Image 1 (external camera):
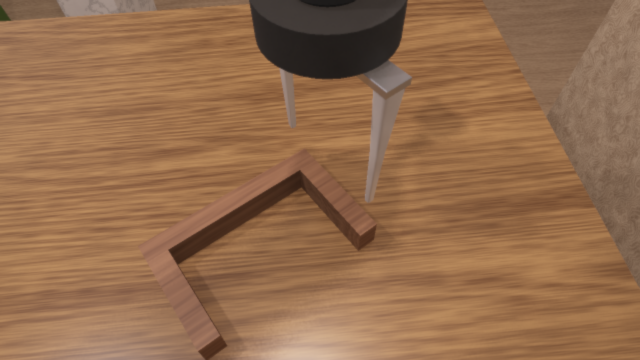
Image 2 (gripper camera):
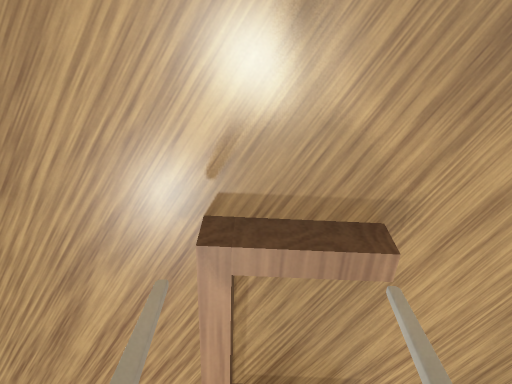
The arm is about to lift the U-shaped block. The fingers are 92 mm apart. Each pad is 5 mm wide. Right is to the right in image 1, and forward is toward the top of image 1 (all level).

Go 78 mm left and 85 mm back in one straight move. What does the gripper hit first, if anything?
Nothing
